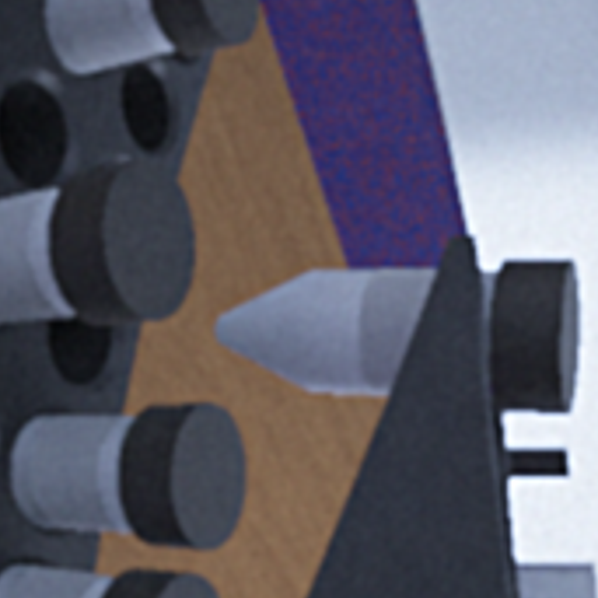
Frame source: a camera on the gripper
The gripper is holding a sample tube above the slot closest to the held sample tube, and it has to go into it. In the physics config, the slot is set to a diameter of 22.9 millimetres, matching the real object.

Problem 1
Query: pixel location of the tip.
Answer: (222, 329)
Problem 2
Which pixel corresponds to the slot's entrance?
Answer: (87, 331)
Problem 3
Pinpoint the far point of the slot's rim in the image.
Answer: (118, 329)
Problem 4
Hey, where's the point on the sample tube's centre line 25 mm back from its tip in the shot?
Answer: (339, 331)
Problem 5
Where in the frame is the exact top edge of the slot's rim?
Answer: (84, 278)
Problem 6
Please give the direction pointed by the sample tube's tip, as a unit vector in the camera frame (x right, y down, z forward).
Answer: [-0.95, -0.04, 0.31]
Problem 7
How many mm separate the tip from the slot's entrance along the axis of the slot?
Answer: 33.4 mm
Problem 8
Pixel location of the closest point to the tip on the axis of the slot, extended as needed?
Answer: (219, 321)
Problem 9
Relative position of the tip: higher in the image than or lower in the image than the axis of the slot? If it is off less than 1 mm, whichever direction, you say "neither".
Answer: Lower
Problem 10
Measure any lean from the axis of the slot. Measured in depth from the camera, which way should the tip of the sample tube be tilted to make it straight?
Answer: Toward the camera
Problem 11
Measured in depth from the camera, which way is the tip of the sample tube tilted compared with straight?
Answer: Away from the camera
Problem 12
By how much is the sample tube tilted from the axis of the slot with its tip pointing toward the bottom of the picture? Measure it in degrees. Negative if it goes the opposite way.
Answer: -4
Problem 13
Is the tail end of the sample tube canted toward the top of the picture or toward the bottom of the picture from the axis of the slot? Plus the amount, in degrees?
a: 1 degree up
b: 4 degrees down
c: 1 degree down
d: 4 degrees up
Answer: b
